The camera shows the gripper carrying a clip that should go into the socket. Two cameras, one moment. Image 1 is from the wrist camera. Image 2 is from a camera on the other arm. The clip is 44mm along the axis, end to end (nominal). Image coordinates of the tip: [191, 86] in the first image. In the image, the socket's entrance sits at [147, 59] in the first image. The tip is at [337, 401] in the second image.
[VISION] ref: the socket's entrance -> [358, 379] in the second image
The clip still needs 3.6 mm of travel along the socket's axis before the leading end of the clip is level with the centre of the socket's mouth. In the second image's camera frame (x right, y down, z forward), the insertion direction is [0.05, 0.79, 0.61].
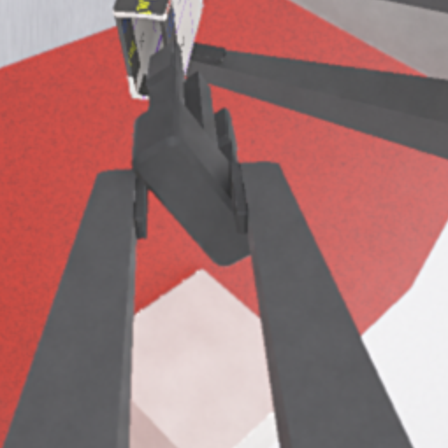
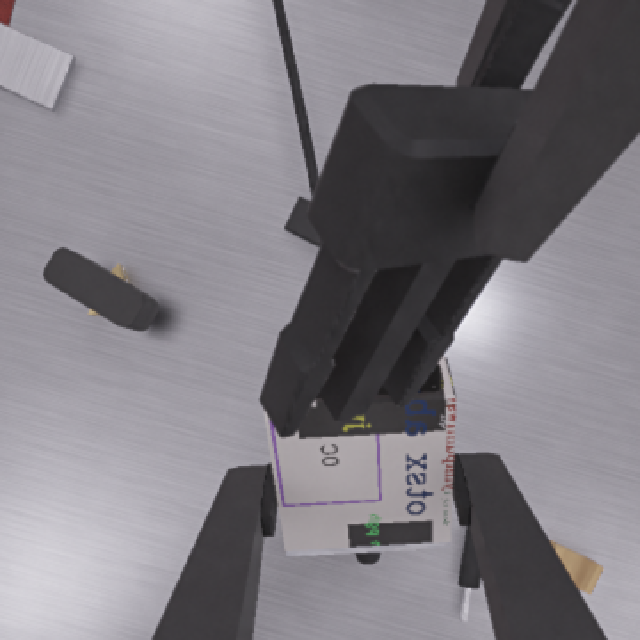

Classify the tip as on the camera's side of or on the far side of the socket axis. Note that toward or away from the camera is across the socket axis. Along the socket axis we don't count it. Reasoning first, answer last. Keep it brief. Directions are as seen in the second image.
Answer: The second image: tip at [337, 401], socket at [358, 379]
The first image: tip at [191, 86], socket at [147, 59]
Let g be the gap along the axis, d the offset away from the second image's camera, and s the offset to the right in the second image
s ≈ -3.2 mm
In the second image it looks -2.7 mm out along the axis: 0.83 g + 0.56 d + 0.01 s = -2.7
In the first image it looks 10.5 mm across the axis (right is positive): -0.94 d - 0.33 s = 10.5
Solving: g = 3.6 mm, d = -10.0 mm
Answer: camera's side
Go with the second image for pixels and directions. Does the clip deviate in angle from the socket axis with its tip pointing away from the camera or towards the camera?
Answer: away
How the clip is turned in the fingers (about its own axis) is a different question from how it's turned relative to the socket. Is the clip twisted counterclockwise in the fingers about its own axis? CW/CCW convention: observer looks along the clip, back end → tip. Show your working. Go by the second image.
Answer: Across its tip, its midline runs from [325, 382] to [349, 420]
Square in the fingers, that would run from [338, 382] to [336, 420]
So it's rolled about 31° counterclockwise
Answer: yes
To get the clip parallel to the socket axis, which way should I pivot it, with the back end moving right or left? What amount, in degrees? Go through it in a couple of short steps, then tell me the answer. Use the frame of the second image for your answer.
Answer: Tip at [337, 401]
30 mm back along its center line: [429, 229]
If it were straight, that would be at [320, 182]
The difference has a component of 103.8 px right
At about 9.23 px/mm, that's 103.8 / 9.23 = 11.2 mm
Its back end leans asin(11.2 / 30) = 22° that way, so its tip points left
Answer: 22° left
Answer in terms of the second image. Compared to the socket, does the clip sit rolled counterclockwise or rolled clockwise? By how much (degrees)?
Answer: 31° counterclockwise
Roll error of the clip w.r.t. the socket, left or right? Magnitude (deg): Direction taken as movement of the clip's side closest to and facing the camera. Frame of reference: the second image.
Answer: 31° right
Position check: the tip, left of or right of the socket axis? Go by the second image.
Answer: left
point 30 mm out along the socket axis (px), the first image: [112, 175]
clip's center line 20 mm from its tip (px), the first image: [194, 134]
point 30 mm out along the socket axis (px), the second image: [347, 180]
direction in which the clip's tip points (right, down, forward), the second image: [-0.34, 0.58, 0.74]
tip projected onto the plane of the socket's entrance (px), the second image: [339, 422]
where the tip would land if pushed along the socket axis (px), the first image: [194, 73]
